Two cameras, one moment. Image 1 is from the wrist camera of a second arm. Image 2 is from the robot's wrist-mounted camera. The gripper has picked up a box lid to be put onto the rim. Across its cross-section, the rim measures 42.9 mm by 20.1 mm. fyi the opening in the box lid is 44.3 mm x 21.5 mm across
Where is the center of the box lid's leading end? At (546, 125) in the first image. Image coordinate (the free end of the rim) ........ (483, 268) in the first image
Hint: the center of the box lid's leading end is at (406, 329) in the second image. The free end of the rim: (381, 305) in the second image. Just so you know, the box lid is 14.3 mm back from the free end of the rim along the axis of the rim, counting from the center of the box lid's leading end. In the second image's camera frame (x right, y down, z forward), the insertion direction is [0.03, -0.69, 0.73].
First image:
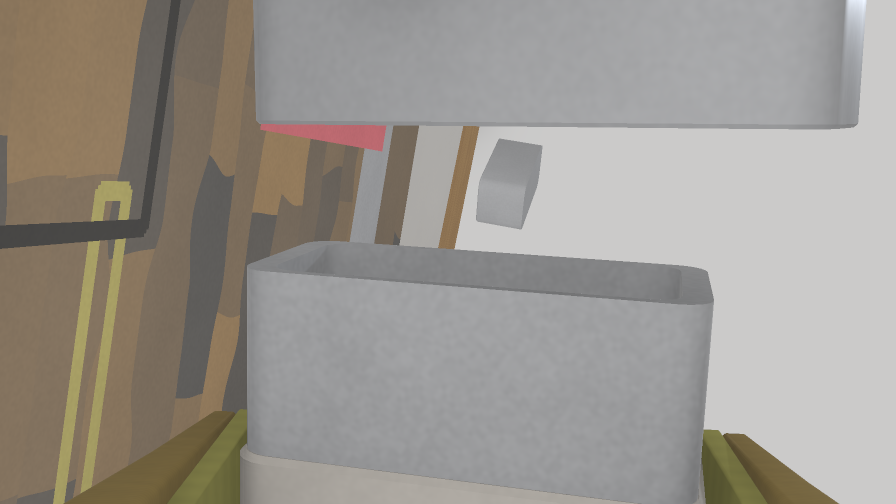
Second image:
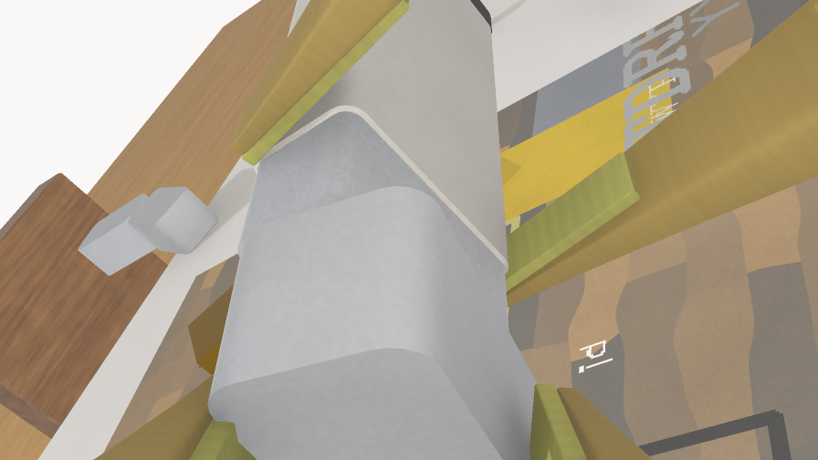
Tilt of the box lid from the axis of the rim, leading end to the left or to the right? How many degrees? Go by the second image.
Left, 1 degree
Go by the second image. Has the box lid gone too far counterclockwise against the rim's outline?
No
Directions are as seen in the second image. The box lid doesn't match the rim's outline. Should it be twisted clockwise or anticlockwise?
anticlockwise
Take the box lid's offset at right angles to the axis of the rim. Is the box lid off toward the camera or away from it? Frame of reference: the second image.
toward
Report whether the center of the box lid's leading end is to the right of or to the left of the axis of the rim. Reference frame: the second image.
Right
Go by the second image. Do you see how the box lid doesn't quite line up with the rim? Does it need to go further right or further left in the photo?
It needs to go further left.
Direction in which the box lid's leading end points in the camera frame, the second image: [0.02, -0.71, 0.70]
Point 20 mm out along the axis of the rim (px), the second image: (372, 421)
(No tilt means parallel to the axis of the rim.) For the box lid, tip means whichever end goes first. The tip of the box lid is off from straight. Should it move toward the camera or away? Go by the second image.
away
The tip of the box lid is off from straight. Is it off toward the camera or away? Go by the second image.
toward
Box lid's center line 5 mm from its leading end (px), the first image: (547, 64)
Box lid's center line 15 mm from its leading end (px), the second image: (403, 434)
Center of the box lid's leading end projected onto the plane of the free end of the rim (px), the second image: (410, 249)
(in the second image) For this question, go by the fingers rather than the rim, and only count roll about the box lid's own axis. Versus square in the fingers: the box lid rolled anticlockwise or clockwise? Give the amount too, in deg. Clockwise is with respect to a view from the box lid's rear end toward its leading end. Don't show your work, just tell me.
Anticlockwise, 26 degrees
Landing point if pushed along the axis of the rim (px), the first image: (537, 294)
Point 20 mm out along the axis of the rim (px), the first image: (492, 59)
